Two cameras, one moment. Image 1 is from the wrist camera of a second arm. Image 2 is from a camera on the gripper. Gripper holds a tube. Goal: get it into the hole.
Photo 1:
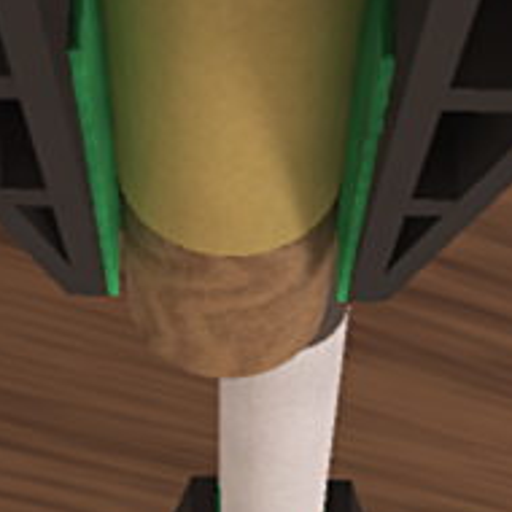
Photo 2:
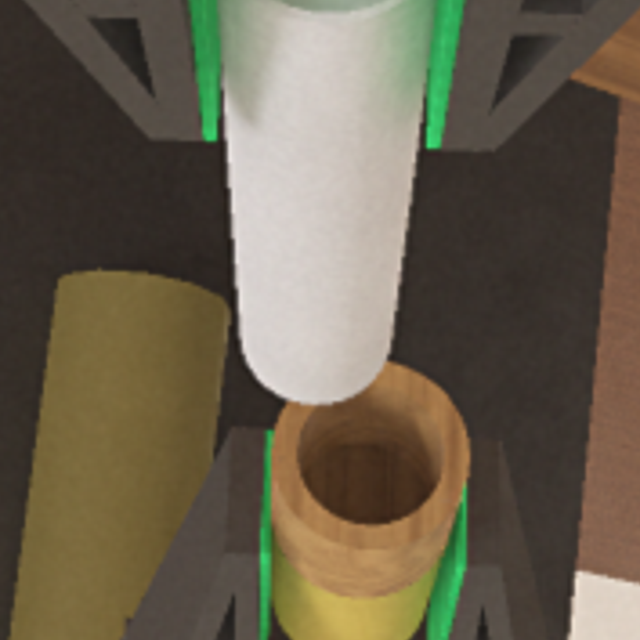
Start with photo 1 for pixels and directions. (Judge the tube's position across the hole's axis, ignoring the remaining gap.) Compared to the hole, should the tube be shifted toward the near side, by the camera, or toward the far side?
Toward the near side, 7.8 mm.
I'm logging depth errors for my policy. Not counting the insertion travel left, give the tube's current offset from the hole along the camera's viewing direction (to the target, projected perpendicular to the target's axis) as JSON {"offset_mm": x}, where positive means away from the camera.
{"offset_mm": 7.8}
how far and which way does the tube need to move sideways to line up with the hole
5.7 mm left
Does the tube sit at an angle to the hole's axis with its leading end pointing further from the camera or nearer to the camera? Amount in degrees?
Further, 1°
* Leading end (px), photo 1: [283, 295]
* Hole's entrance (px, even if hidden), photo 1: [227, 290]
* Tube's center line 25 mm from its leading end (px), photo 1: [277, 410]
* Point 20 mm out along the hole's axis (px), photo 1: [226, 390]
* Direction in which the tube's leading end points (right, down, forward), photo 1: [0.02, -0.38, -0.92]
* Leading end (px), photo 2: [316, 332]
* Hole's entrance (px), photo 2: [370, 454]
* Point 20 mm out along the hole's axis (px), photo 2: [381, 387]
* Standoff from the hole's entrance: 12.8 mm
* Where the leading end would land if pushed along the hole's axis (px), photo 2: [313, 377]
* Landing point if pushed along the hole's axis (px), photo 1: [289, 225]
